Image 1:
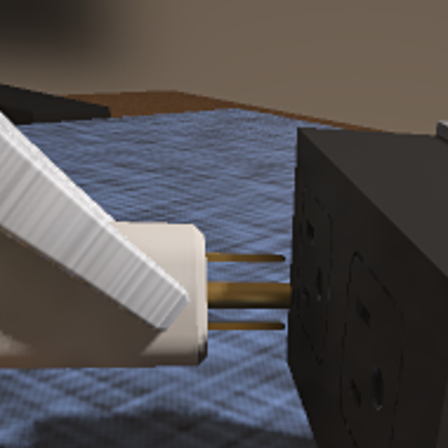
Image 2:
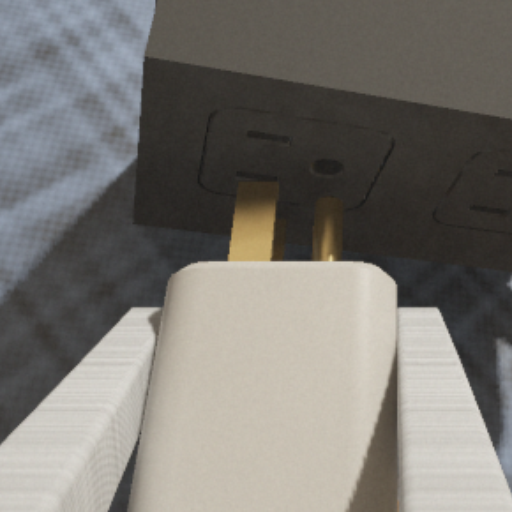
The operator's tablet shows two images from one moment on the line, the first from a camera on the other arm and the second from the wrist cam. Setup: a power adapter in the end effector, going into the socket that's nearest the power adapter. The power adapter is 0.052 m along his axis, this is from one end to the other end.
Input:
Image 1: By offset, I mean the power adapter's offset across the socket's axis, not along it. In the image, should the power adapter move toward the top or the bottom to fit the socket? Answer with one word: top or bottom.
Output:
top
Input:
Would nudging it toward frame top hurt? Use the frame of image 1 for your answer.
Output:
No
